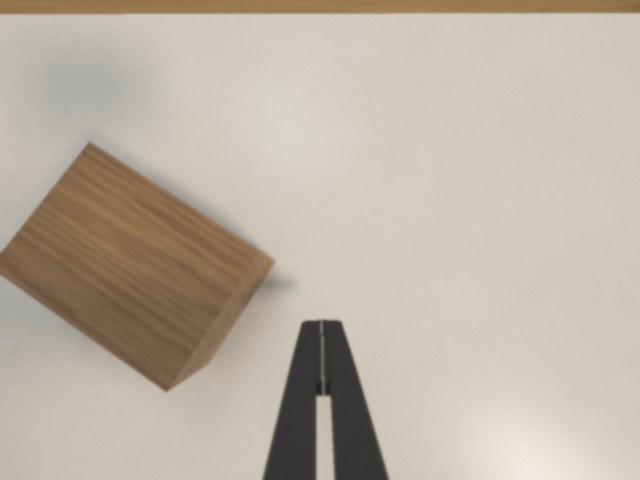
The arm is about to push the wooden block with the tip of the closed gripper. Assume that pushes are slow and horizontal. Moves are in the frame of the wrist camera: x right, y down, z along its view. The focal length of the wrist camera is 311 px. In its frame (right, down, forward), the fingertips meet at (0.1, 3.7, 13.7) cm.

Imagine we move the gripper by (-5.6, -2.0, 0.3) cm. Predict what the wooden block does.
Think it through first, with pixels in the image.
The push goes from (321, 325) to (198, 279).
In the image, it goes mostly left.
The center of mass is at (154, 263). Projected to the push's height, it's at (144, 261).
The push's line passes through the center of mass.
Pushing left, through the center of mass, slides it with almost no turn.
Answer: It slides along with almost no turn.
